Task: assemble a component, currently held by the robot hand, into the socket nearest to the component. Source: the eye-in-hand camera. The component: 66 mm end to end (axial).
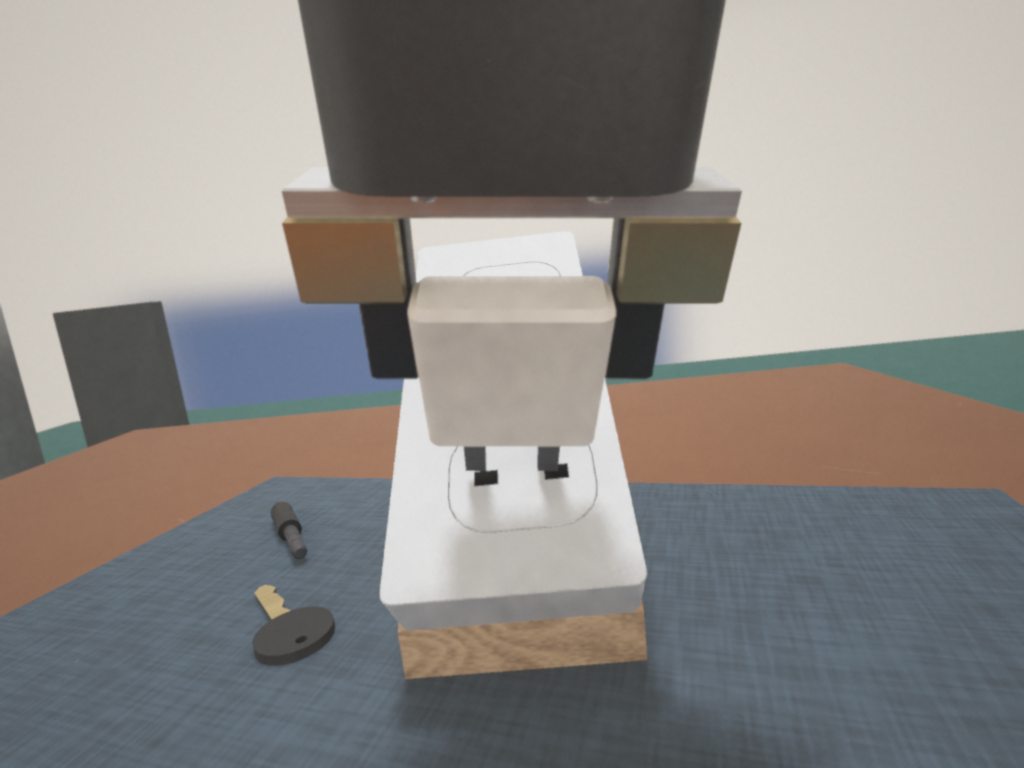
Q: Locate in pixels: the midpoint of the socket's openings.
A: (521, 474)

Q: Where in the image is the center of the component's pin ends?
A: (511, 466)

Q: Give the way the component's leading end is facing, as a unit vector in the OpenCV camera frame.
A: [0.00, 0.71, 0.71]

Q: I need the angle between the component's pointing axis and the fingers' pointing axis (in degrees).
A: 11°

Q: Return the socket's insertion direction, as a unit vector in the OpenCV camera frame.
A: [0.10, 0.65, 0.75]

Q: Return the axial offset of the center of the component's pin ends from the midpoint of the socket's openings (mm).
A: 3 mm

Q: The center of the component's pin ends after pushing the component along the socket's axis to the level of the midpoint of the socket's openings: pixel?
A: (512, 471)

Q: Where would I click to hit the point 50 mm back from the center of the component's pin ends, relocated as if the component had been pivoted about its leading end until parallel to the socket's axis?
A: (491, 354)

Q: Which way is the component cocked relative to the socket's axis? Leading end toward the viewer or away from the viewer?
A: Toward

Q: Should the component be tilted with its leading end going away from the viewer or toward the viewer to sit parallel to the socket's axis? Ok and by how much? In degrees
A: Away, 3°

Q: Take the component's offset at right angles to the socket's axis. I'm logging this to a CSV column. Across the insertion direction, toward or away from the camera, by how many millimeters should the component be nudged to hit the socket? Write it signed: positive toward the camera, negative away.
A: 2

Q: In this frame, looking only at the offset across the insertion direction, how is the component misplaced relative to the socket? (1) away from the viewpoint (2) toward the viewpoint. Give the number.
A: 1

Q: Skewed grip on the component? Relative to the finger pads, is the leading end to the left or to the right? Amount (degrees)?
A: 0°

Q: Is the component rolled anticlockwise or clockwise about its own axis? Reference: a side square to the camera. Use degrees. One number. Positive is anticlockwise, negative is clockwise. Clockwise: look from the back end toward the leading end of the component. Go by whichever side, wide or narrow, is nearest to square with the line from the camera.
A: 0

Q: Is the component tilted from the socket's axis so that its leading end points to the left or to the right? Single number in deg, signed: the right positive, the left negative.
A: -6

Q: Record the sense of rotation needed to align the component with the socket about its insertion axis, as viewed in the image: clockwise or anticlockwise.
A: anticlockwise
